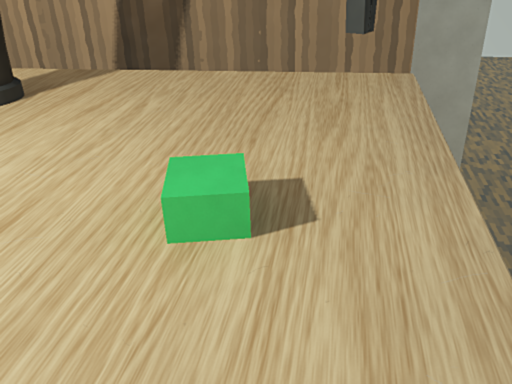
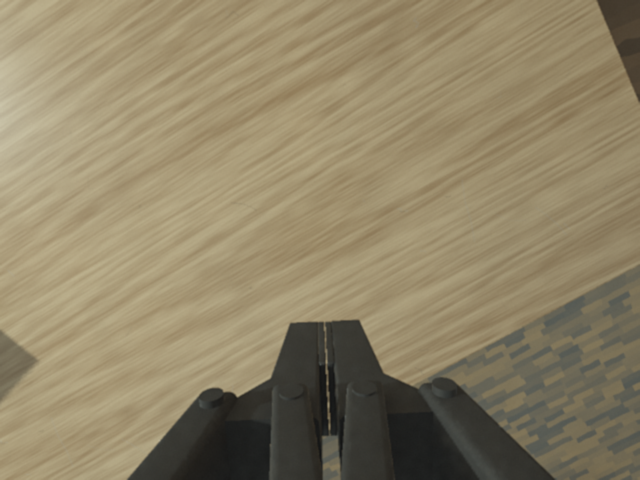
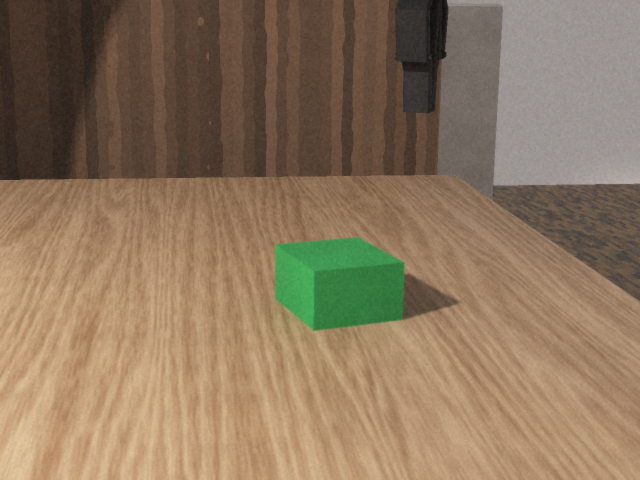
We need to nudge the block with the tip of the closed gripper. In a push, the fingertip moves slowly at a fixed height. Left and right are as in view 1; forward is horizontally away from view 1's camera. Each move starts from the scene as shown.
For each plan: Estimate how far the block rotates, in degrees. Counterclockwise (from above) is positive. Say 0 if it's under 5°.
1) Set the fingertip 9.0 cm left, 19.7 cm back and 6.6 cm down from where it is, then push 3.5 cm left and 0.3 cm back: 0
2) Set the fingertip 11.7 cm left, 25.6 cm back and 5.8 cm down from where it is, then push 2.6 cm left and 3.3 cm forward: -23
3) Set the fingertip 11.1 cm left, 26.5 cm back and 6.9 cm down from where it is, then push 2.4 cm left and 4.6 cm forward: -10
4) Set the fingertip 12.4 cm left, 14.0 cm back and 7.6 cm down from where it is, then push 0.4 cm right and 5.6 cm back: -30
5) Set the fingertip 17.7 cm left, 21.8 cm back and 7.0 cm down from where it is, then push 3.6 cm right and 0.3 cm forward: 26
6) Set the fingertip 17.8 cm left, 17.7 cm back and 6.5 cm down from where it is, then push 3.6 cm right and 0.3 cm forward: -32
